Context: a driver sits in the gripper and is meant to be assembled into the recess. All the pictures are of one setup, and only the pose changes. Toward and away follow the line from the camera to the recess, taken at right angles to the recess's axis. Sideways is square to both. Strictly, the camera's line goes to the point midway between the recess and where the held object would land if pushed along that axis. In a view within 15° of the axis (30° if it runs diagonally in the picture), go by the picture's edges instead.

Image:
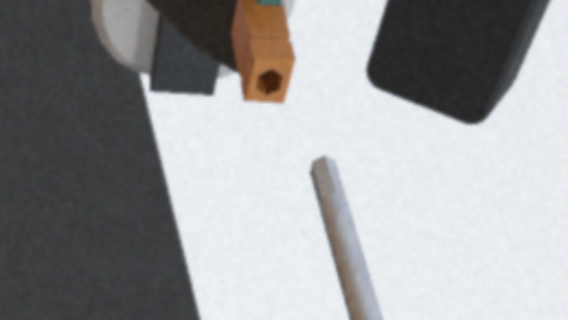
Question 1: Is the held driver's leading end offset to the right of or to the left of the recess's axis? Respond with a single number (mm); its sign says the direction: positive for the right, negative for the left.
5.3
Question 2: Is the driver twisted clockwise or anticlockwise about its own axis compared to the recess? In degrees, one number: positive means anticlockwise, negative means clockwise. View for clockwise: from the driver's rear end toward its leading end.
5
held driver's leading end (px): [322, 166]

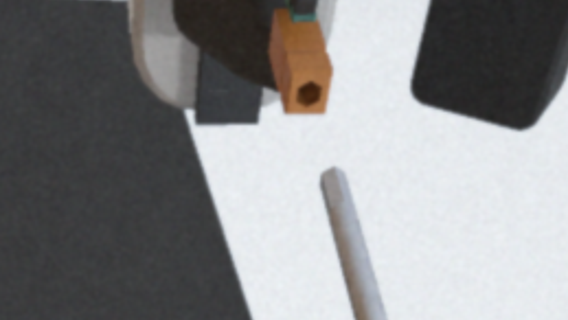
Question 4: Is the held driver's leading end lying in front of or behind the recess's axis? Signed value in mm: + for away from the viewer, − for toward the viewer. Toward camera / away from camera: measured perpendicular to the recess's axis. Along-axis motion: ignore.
0.0
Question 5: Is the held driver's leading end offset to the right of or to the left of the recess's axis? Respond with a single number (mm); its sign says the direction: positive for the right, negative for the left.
0.0
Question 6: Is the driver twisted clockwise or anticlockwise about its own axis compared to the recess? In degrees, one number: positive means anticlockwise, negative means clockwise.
0
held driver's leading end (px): [331, 176]

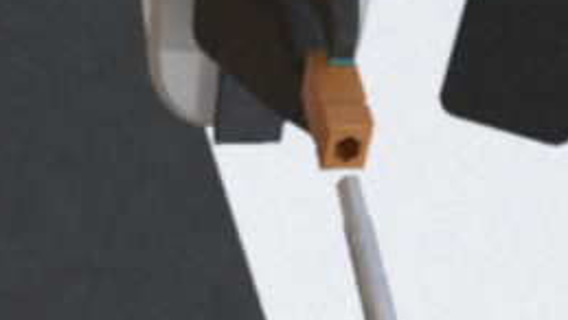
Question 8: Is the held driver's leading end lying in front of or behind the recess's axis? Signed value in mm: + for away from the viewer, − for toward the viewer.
2.7
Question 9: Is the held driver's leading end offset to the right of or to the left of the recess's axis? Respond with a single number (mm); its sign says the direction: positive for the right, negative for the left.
-1.2
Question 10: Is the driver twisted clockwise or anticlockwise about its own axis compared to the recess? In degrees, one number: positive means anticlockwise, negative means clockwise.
20
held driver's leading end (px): [347, 185]

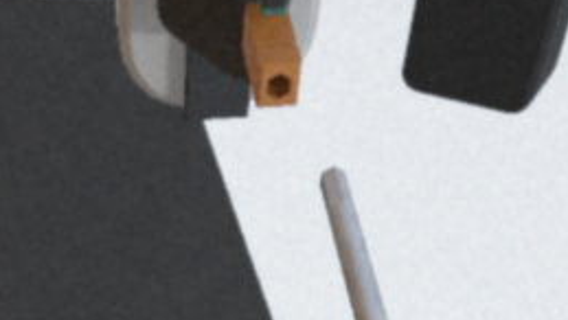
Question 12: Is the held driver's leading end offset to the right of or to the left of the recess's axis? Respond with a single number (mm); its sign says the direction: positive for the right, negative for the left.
4.3
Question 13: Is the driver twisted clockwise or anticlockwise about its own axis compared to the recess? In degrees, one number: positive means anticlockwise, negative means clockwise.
-2
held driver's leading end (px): [331, 176]

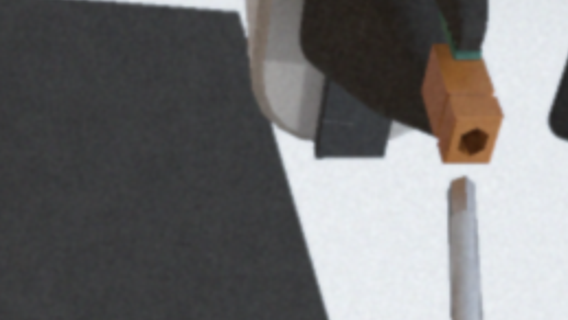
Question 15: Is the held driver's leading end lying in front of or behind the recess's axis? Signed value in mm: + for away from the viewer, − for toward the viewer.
6.1
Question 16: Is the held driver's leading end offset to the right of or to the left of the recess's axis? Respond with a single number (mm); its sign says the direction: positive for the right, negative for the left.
-3.4
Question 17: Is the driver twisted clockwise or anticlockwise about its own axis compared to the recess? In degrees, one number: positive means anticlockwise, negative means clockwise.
-5
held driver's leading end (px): [460, 186]

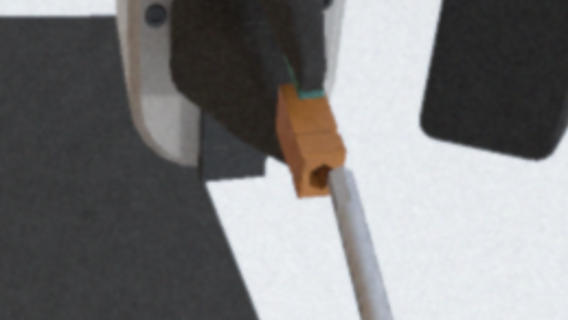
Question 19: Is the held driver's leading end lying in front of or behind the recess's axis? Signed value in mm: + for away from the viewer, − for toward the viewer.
-2.6
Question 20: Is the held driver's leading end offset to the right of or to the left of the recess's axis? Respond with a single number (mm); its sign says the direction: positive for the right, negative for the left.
2.5
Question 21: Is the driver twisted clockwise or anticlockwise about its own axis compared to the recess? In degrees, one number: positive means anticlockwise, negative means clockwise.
-3
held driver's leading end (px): [339, 177]

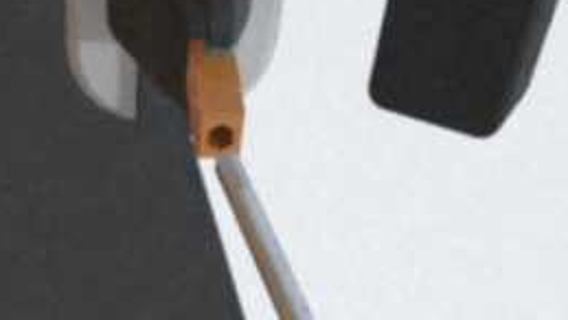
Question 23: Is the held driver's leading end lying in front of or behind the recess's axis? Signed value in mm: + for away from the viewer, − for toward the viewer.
-1.3
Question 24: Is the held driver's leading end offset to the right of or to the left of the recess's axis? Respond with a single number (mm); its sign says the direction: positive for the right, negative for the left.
0.3
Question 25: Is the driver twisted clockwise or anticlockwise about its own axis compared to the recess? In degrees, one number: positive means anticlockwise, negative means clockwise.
0
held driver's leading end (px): [225, 161]

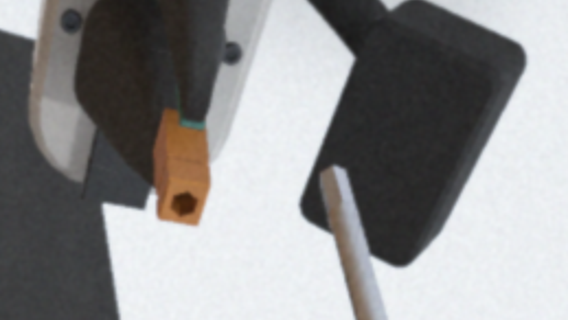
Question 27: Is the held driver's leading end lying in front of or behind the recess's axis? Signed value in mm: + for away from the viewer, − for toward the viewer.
-0.4
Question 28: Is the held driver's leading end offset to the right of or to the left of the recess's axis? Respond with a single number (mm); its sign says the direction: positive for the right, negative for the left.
23.1
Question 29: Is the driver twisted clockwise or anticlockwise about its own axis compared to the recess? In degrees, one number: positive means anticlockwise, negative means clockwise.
18
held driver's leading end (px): [332, 176]
